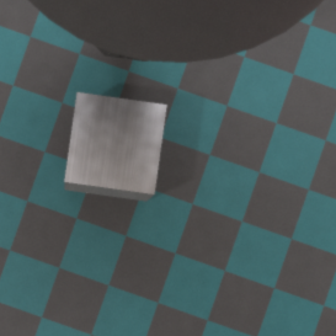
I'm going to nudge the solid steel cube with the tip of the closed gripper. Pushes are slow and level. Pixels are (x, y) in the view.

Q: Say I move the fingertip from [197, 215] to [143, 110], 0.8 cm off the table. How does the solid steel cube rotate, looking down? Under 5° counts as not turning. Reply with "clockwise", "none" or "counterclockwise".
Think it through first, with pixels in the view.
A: In the view, it goes mostly up.
The center of mass is at [113, 149].
The push's line passes right of the center of mass.
Pushing up, right of the center of mass, turns it counterclockwise.
Answer: counterclockwise
